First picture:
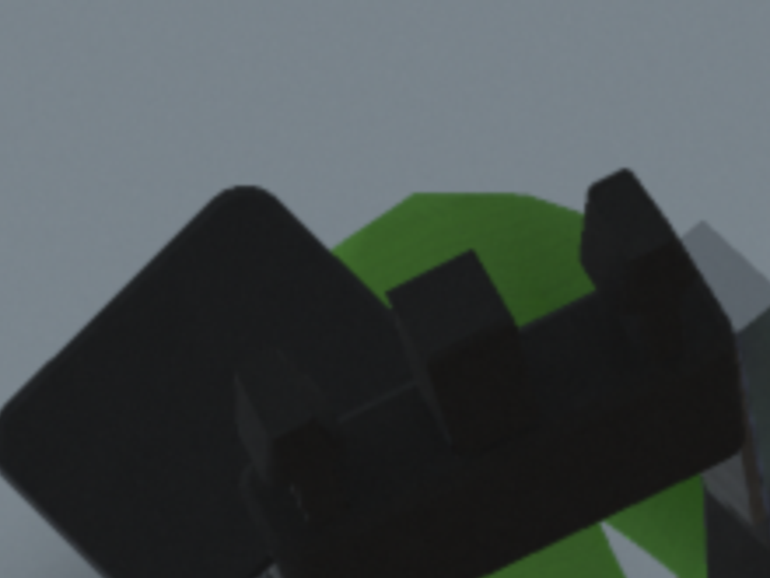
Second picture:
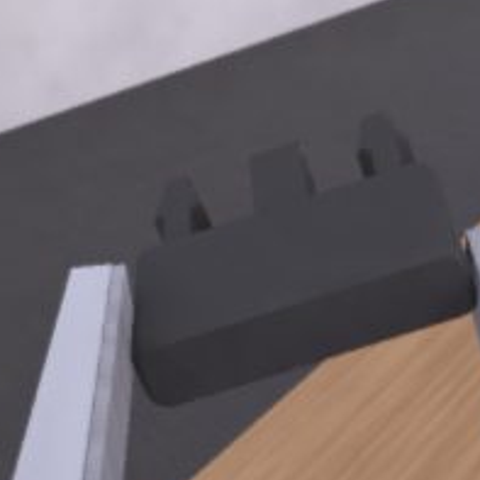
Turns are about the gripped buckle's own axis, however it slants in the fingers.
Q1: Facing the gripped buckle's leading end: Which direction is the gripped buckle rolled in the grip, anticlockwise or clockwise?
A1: Clockwise

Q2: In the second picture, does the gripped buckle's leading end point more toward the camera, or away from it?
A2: Away

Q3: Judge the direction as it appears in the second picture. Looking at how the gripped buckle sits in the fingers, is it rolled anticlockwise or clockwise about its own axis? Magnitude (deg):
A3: Anticlockwise, 13 degrees

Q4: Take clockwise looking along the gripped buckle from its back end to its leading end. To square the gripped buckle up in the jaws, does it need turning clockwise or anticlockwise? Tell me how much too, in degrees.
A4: Clockwise, 13 degrees

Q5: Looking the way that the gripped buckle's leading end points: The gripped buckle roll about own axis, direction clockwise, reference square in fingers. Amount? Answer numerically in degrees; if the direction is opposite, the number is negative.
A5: -13
